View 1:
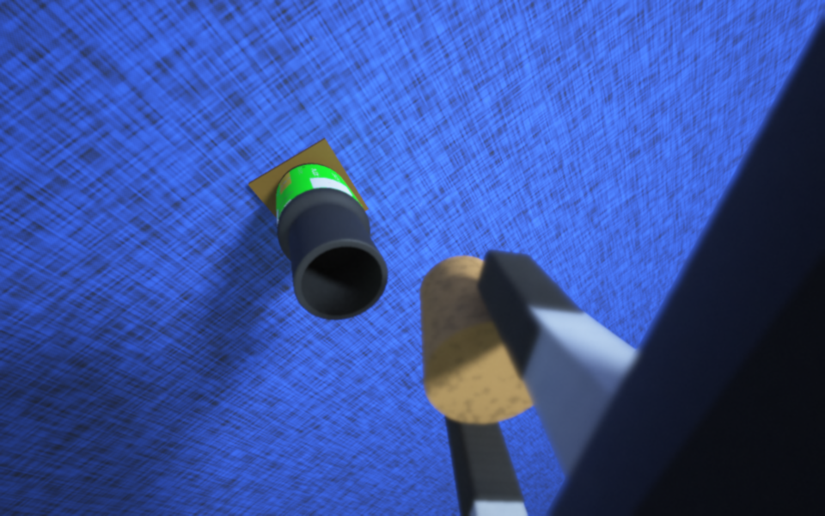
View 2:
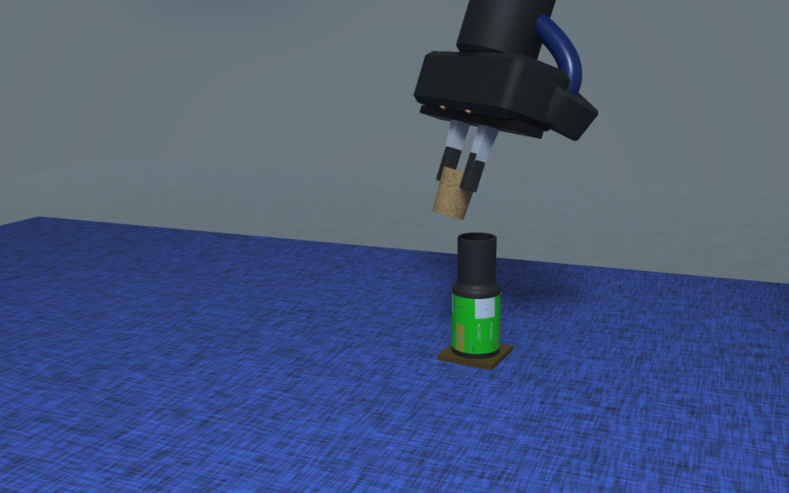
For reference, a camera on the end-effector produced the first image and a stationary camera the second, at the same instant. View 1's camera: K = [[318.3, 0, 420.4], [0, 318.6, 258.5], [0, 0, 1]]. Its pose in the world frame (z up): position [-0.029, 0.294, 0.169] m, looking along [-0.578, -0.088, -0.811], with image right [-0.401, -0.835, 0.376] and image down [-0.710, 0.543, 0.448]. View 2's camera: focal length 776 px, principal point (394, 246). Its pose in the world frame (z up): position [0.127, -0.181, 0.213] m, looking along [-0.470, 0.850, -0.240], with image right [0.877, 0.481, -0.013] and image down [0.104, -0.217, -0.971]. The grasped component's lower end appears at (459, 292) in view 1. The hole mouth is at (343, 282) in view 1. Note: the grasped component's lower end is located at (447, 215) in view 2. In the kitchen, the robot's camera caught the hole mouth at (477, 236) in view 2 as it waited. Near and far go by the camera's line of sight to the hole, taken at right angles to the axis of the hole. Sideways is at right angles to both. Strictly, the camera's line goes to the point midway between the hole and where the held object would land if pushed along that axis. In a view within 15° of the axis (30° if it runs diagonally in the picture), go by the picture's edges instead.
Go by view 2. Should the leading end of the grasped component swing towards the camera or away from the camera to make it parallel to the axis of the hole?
away

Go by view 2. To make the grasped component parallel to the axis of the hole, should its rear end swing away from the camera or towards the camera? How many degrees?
towards, 8 degrees

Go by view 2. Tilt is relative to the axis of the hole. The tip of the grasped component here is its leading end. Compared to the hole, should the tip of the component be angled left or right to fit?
Right.

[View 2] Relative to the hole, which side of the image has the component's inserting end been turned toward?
Left

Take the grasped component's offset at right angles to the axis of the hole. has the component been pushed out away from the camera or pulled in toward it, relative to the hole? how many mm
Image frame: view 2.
pulled in toward the camera, 19.3 mm

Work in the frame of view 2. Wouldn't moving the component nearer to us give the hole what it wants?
No

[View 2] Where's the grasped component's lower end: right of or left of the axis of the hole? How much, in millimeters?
left, 20.1 mm

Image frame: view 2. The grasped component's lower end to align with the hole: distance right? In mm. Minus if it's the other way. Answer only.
20.1

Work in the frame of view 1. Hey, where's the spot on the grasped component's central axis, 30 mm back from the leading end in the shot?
(489, 375)

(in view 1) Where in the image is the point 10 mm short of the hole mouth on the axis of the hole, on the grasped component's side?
(350, 301)

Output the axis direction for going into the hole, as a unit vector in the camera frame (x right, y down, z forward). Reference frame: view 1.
[-0.38, -0.45, 0.81]

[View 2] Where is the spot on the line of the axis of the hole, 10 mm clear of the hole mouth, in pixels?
(477, 222)

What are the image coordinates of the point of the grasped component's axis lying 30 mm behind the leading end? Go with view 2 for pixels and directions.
(461, 172)

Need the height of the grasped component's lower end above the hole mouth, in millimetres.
19.1 mm

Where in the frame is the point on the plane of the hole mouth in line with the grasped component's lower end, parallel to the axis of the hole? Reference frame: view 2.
(447, 242)

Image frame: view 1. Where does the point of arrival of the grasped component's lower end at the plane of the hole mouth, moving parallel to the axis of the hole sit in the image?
(431, 260)

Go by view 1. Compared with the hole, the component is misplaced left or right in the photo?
Right

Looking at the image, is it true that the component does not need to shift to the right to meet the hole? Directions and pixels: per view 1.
Yes
